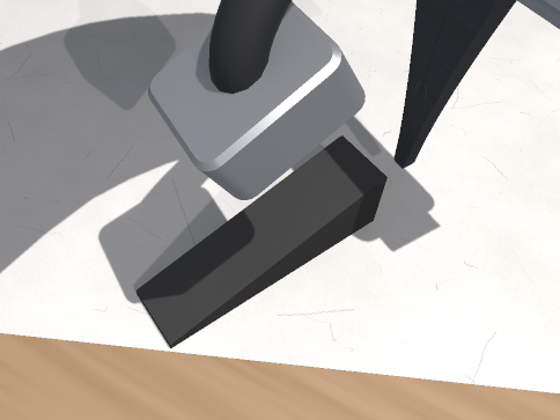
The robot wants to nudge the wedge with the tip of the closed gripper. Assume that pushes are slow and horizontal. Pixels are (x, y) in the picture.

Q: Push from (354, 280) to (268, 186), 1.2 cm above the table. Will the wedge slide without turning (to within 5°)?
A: No
